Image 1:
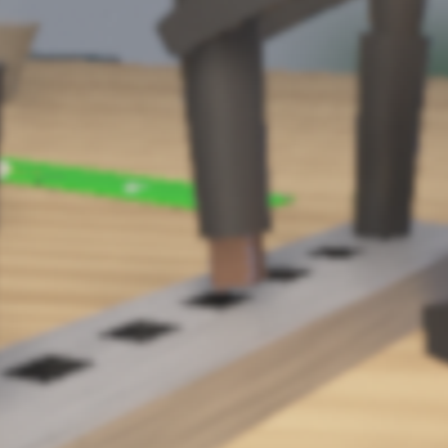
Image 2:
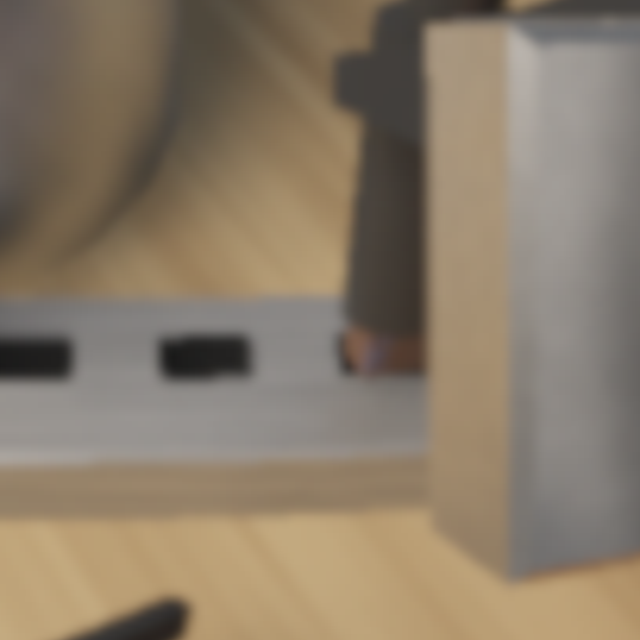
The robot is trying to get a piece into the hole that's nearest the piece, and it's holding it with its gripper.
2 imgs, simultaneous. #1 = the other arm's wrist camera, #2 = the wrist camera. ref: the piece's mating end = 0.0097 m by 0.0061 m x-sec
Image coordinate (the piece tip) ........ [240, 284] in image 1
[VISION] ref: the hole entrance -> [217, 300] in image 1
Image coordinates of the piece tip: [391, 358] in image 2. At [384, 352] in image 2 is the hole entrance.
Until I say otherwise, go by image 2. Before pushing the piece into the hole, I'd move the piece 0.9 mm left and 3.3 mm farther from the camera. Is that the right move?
Not yet. Tilt the piece's top 11° closer to the camera, pivoting on its leading end. Turn it 15° clockwise, as seen from its top. Then make that move, and push it straight in.
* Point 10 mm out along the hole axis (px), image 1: [219, 228]
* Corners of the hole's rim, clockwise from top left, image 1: [174, 304], [212, 289], [258, 296], [222, 311]
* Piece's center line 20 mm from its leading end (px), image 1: [227, 137]
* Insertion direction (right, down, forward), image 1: [-0.08, 0.98, 0.21]
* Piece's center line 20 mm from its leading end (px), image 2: [419, 206]
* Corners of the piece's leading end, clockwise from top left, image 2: [343, 349], [416, 338], [438, 368], [363, 379]
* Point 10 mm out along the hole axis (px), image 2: [393, 291]
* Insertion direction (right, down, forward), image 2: [-0.08, 0.82, 0.57]
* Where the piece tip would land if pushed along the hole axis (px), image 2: [388, 374]
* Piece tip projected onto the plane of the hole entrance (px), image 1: [239, 303]
